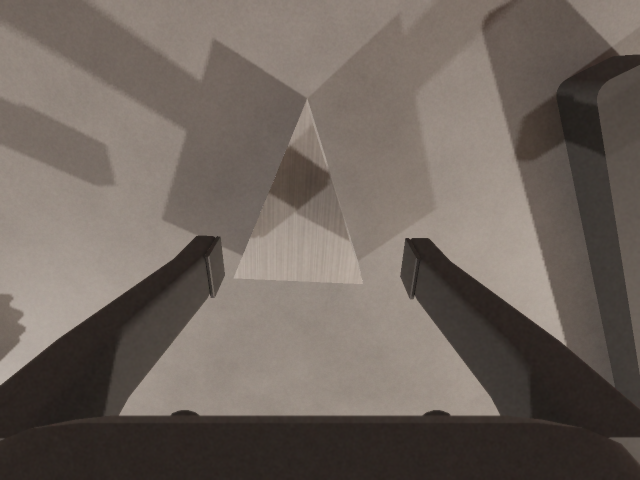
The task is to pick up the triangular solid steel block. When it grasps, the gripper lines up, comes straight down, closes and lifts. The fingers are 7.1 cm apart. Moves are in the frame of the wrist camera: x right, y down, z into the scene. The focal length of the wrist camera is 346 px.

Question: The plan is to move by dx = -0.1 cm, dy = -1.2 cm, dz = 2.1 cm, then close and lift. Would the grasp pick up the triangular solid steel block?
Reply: Yes
